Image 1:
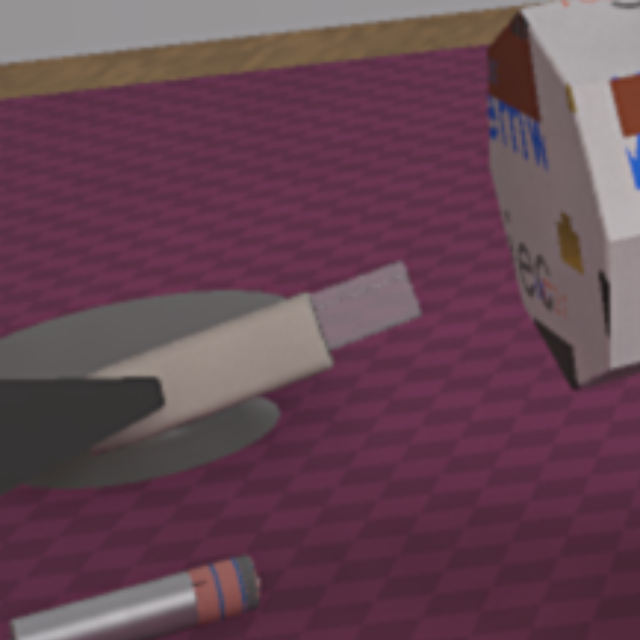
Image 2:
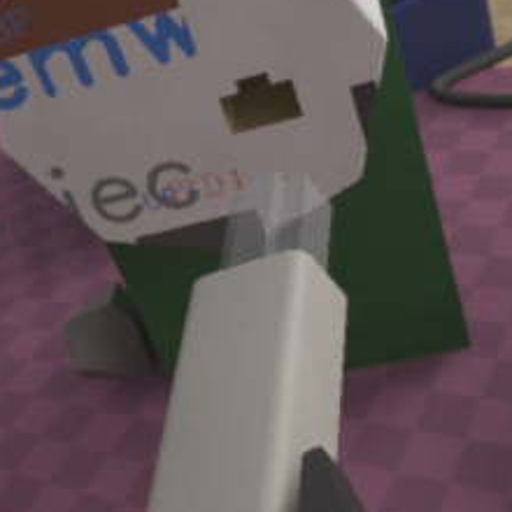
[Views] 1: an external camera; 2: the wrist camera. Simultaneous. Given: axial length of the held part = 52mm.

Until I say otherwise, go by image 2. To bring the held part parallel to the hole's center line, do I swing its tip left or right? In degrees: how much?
left, 6°

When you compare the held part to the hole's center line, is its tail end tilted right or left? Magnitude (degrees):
left, 6°

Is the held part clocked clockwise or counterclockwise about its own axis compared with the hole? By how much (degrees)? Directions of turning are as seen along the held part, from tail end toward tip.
counterclockwise, 14°

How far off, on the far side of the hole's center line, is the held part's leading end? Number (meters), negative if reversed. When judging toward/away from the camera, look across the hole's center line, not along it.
-0.0002

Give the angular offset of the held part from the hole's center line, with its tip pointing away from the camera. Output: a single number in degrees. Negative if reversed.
-13

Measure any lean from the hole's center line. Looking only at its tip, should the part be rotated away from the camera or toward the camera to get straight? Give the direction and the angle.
Away from the camera, 13°
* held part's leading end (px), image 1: (414, 294)
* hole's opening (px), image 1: (569, 247)
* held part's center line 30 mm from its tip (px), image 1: (225, 364)
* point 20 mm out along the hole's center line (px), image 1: (449, 275)
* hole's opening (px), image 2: (261, 107)
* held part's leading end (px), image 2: (281, 201)
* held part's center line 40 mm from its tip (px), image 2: (244, 478)
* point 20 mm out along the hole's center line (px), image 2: (259, 175)
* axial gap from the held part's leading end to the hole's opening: 0.0265 m
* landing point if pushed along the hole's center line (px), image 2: (280, 106)
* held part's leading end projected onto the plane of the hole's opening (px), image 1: (576, 255)

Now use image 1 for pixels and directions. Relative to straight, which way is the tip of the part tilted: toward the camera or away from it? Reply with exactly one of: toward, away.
toward

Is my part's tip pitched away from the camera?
No.

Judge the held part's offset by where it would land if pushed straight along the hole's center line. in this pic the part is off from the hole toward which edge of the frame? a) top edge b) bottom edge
b

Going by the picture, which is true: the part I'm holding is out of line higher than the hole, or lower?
lower
